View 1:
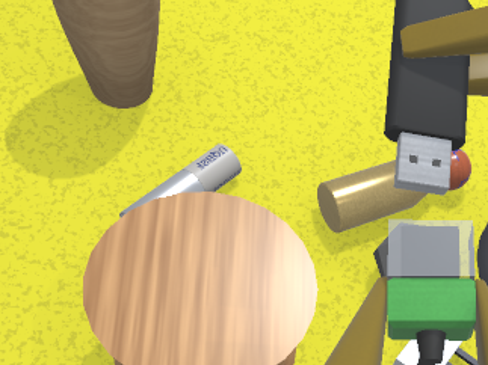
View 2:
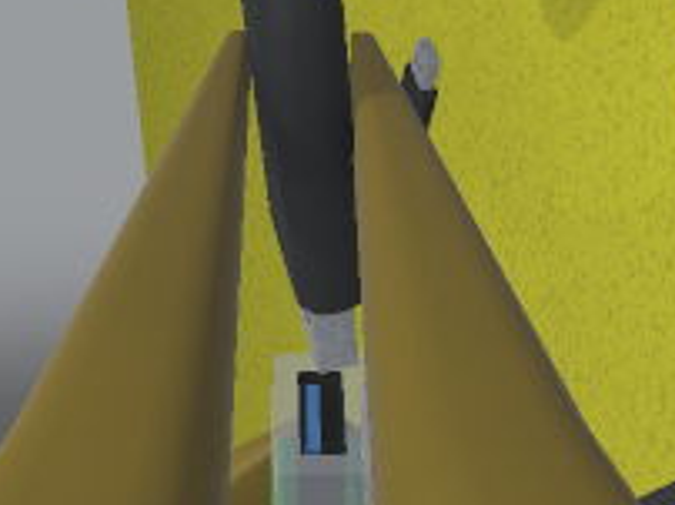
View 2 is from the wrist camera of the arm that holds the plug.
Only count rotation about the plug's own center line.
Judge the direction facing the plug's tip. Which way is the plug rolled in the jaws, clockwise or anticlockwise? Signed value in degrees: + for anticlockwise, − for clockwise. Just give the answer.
-13
